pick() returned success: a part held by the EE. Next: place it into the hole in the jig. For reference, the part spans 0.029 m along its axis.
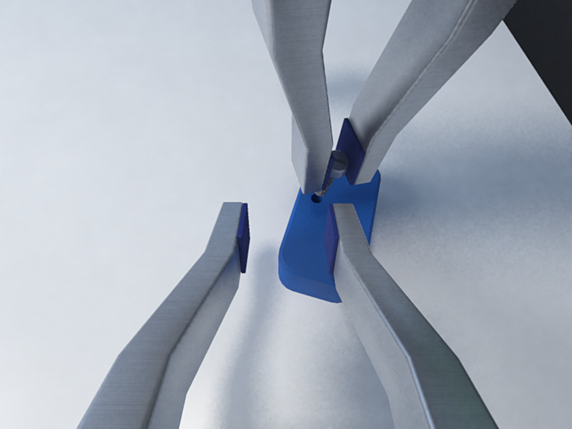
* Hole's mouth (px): x=316, y=198
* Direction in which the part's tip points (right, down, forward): [-0.16, 0.40, 0.90]
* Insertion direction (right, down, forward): [-0.02, 0.52, 0.85]
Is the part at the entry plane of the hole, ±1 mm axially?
No
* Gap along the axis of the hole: 9.7 mm
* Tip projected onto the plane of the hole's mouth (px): x=318, y=201
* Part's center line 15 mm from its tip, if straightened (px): x=323, y=172
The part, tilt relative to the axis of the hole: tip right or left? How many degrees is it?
9° left
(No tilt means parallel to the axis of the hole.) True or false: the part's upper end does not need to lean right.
true
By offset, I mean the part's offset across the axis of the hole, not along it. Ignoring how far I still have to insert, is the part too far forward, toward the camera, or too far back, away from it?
It's too far forward.
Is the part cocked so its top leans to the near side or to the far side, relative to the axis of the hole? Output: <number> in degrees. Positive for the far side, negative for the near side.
-6
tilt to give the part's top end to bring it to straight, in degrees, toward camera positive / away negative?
-6°
